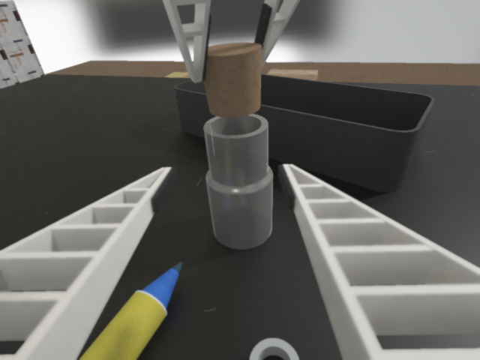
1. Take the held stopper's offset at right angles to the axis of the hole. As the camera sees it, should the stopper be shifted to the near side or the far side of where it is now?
the far side
